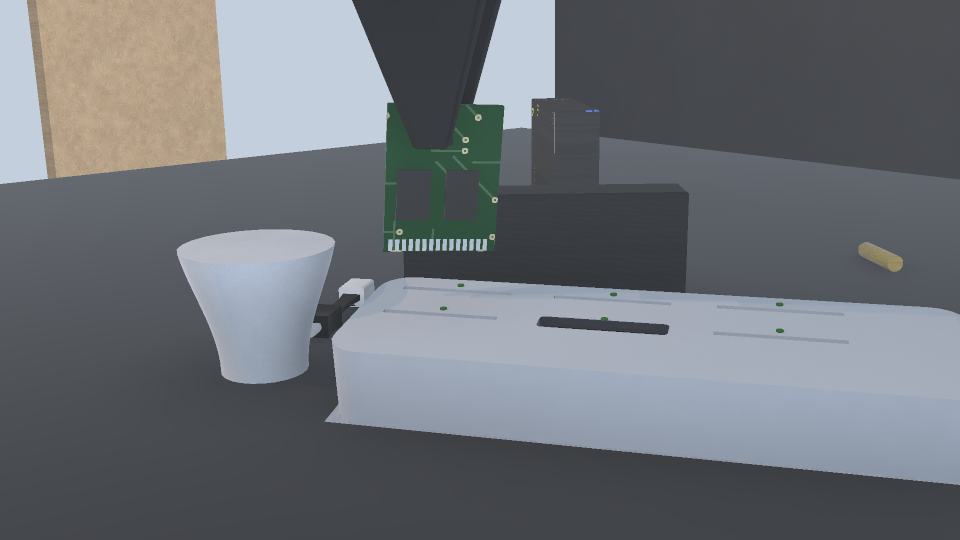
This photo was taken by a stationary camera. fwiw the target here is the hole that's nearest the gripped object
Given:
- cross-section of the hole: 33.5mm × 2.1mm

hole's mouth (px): (457, 290)

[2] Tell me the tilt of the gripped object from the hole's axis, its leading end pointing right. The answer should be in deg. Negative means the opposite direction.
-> -6

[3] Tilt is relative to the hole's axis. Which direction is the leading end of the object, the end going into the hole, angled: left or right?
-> left
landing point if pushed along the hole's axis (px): (441, 289)
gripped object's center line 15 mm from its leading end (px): (441, 202)

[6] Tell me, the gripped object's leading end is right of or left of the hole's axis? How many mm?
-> 4.7 mm left

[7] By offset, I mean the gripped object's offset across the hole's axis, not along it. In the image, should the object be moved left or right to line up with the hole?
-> Right

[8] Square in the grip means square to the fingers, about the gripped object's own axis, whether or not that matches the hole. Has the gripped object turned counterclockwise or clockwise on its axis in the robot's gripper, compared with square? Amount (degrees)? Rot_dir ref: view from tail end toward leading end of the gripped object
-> 26 deg counterclockwise

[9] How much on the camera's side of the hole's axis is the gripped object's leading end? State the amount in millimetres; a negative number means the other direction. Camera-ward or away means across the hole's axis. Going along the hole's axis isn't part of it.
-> -1.7

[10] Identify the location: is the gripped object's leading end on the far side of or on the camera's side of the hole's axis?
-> far side

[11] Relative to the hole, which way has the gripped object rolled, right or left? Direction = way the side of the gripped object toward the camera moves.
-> right
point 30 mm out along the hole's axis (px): (451, 193)
